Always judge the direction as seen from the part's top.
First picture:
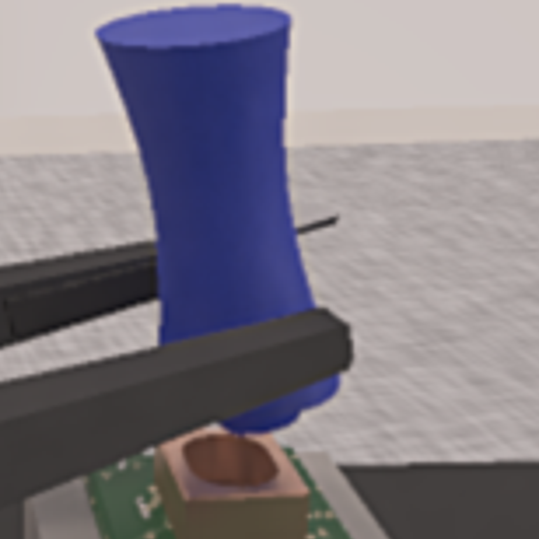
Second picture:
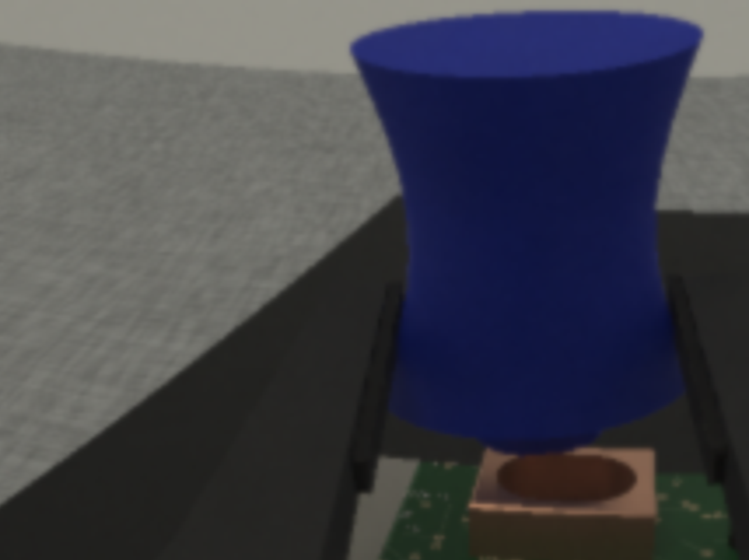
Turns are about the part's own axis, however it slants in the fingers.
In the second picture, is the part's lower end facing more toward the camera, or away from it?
Away

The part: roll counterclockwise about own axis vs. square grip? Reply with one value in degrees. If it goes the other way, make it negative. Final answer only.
+5
